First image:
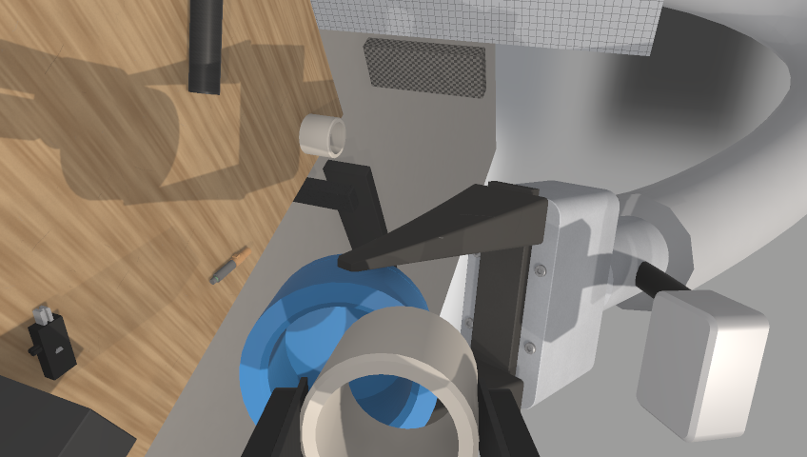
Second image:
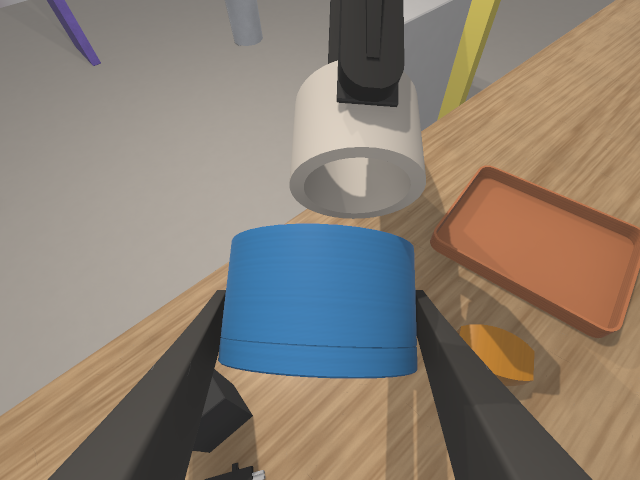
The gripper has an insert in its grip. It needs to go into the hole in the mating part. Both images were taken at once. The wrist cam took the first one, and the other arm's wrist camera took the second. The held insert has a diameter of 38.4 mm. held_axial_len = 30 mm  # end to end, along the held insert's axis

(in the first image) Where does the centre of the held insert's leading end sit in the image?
[403, 376]
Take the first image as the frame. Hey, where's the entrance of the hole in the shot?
[339, 378]
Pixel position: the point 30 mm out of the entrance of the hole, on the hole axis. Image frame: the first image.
[326, 436]
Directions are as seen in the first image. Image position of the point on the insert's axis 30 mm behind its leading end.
[386, 441]
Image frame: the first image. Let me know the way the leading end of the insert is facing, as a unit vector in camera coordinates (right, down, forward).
[0.12, -0.19, 0.97]
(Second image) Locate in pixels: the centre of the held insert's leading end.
[356, 189]
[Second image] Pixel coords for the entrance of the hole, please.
[322, 250]
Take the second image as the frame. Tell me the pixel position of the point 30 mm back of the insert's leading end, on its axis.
[355, 108]
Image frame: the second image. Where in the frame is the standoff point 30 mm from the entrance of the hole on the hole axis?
[326, 167]
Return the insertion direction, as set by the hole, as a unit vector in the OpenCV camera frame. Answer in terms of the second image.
[-0.04, 0.97, -0.25]
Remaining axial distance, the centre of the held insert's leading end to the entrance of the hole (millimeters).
14.2 mm
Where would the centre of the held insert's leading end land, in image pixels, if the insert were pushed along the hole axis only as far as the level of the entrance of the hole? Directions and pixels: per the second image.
[355, 237]
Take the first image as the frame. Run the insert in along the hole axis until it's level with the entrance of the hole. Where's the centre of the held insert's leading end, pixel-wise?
[403, 353]
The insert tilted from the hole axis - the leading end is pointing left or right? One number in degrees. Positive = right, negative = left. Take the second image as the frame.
1
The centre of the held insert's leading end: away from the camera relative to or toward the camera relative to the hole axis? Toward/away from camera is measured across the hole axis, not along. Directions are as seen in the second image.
Toward
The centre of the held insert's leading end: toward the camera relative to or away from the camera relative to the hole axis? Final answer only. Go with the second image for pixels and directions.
Toward
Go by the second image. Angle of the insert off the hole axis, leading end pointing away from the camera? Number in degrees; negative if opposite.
-7
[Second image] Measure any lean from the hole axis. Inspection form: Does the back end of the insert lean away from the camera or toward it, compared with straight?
The back end leans 7° away from the camera.
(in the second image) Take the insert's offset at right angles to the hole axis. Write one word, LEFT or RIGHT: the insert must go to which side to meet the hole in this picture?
LEFT
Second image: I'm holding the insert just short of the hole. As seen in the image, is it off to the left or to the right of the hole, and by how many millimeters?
To the right, 9.8 mm
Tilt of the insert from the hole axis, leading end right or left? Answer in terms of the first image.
Right
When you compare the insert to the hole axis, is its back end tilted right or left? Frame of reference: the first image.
Left
